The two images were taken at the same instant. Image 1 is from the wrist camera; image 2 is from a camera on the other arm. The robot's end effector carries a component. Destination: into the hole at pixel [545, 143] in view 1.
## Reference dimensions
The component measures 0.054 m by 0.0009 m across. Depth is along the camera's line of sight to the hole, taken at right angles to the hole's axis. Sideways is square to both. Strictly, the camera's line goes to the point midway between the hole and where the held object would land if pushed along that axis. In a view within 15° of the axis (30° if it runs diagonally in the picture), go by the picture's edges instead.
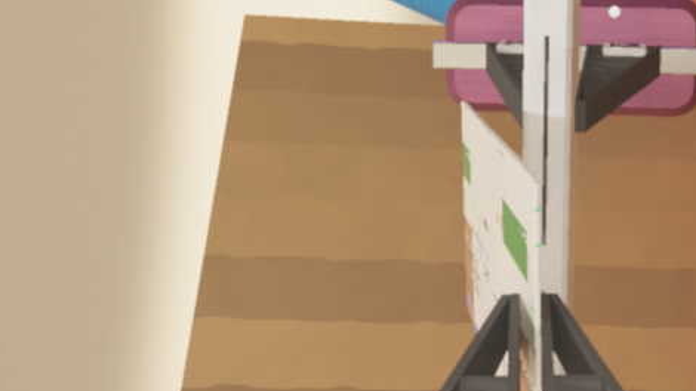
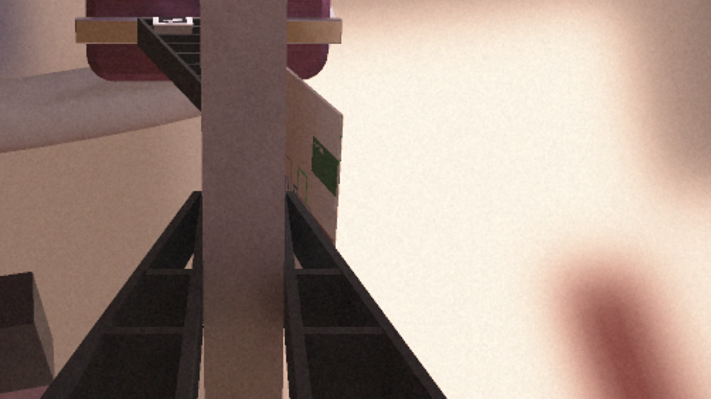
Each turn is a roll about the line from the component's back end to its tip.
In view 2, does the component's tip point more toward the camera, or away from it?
Toward

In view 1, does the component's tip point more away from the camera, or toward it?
Away
